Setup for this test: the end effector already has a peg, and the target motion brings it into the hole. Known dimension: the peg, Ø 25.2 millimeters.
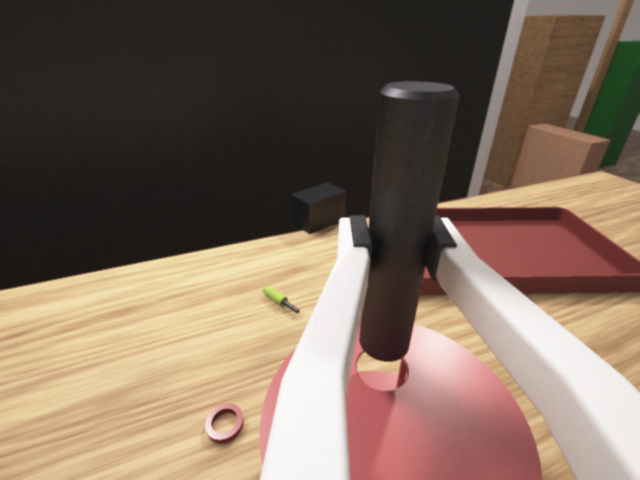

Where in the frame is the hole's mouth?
(381, 366)
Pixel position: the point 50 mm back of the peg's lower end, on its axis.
(394, 264)
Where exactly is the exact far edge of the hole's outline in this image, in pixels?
(384, 347)
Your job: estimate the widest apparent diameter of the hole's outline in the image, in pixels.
52 px
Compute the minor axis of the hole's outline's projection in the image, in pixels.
41 px
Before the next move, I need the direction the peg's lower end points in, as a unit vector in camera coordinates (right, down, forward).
[0.00, 0.86, 0.52]
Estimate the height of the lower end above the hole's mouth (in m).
0.0164 m
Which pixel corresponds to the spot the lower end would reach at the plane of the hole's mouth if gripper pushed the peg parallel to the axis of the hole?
(380, 364)
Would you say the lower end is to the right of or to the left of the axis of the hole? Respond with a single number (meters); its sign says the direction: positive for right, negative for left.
-0.0007
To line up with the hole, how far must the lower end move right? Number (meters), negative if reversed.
0.0007
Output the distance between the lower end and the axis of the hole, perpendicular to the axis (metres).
0.0013 m
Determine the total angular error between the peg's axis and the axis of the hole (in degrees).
0.2°
